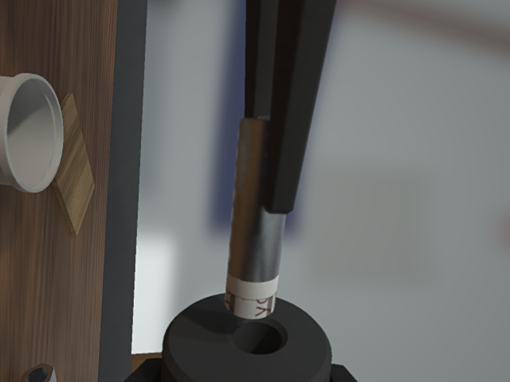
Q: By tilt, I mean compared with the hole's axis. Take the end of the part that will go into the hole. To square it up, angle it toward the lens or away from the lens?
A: Toward the lens
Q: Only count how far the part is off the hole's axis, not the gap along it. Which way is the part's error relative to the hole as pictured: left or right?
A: Left
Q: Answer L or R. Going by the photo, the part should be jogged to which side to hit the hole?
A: R
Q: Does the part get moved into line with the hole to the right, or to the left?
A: right
